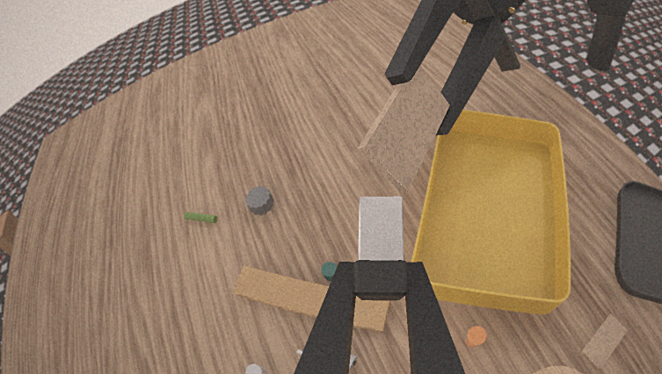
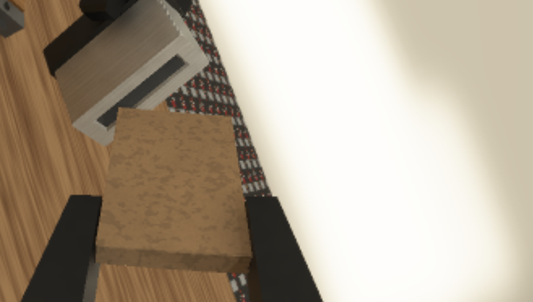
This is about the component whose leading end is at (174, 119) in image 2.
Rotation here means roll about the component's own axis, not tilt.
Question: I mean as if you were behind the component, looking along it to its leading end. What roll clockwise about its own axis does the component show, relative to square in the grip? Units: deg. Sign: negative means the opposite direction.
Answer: 5

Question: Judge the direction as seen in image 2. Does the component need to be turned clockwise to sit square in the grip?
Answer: no
